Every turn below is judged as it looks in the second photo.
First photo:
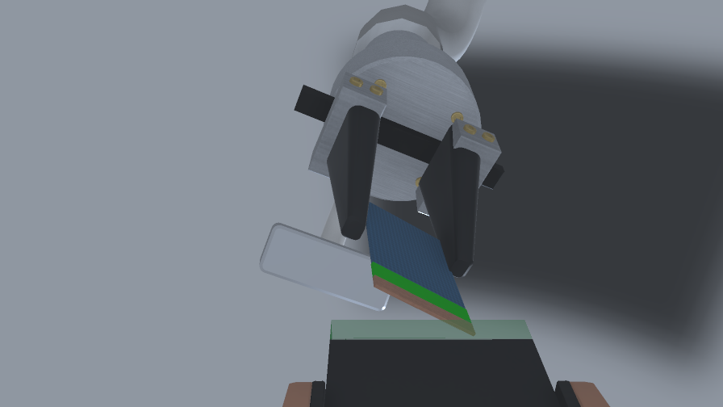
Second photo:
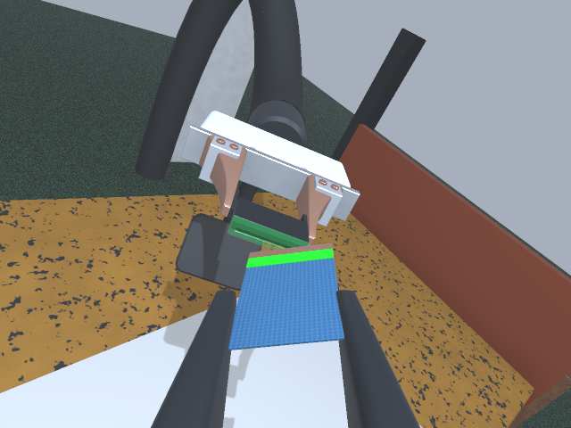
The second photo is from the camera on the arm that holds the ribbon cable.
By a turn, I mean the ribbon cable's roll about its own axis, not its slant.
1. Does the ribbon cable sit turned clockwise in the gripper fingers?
No
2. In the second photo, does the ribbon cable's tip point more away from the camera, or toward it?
Away
